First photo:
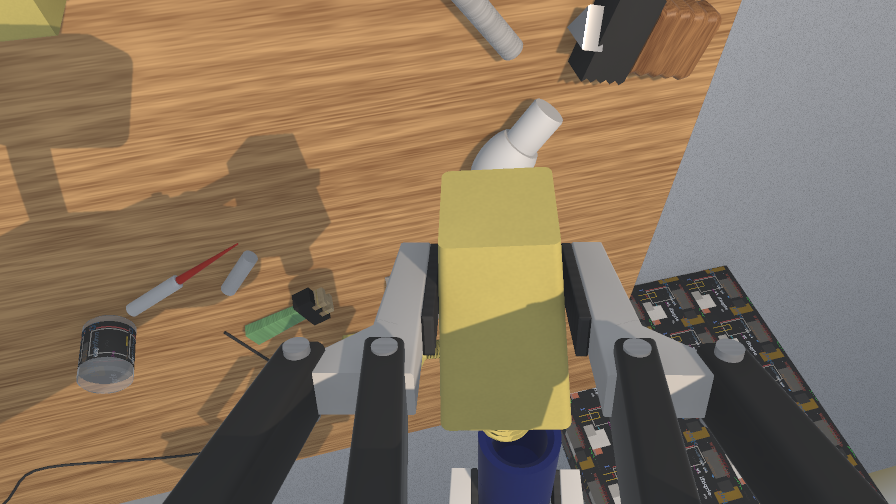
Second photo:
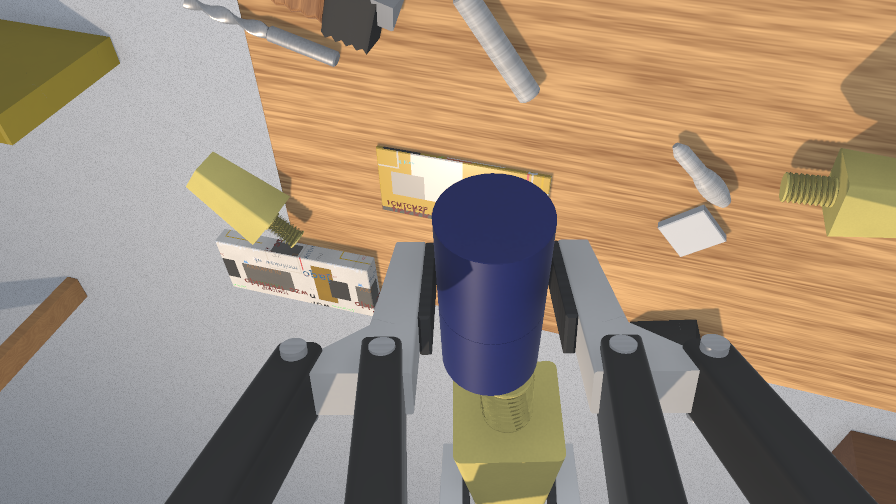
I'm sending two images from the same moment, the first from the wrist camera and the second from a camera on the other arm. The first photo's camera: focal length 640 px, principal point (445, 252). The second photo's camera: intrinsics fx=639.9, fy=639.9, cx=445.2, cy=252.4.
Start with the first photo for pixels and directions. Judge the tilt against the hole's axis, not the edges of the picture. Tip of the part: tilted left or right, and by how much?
Right by 3°
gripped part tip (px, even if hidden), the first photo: (505, 418)
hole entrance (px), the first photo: (519, 435)
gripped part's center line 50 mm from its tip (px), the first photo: (501, 311)
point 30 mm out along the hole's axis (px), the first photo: (524, 381)
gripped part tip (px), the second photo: (505, 372)
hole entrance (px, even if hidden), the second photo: (489, 352)
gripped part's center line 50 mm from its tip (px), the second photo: (507, 445)
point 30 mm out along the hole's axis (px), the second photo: (488, 404)
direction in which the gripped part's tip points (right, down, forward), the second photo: [-0.08, -0.64, -0.77]
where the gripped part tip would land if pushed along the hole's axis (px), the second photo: (507, 352)
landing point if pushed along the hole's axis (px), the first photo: (504, 435)
